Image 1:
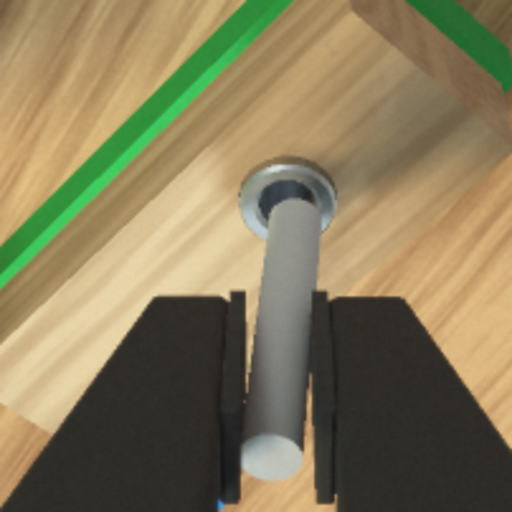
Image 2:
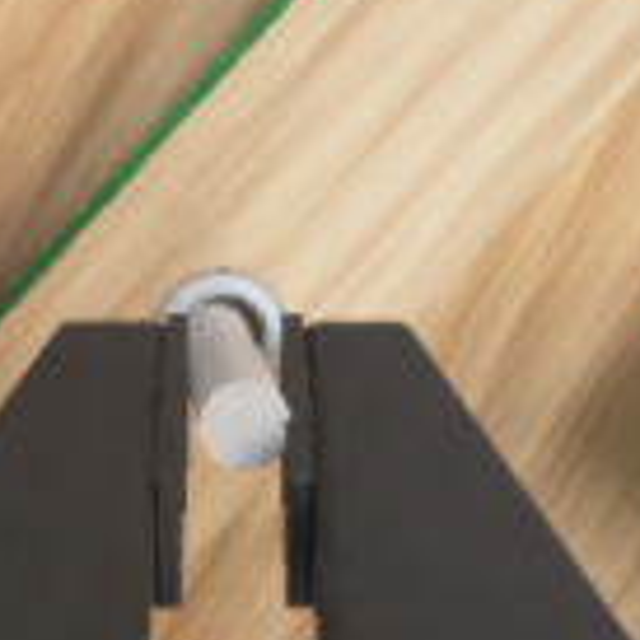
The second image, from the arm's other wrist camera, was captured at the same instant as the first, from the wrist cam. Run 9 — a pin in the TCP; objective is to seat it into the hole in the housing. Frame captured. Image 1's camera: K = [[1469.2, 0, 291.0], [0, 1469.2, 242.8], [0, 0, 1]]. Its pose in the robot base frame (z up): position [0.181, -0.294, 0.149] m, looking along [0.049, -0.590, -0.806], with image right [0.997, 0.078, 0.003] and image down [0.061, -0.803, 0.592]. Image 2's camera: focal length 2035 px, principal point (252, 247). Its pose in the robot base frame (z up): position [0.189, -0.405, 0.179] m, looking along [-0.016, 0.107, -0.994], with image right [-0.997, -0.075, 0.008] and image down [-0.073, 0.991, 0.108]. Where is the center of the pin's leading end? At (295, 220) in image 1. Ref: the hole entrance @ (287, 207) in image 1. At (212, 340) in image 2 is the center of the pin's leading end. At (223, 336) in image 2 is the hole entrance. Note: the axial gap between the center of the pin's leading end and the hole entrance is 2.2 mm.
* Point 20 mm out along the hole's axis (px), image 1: (288, 330)
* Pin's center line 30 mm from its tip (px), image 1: (274, 422)
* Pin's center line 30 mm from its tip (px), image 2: (239, 412)
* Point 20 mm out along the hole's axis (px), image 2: (221, 381)
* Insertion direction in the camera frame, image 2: [-0.01, -0.11, 0.99]
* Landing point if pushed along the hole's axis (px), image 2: (212, 335)
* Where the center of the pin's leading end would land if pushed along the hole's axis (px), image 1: (295, 208)
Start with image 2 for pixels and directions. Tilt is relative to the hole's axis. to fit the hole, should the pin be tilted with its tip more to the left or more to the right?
right
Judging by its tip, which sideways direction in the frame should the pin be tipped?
Right
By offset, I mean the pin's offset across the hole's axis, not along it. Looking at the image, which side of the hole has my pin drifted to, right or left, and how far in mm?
Left, 0.8 mm
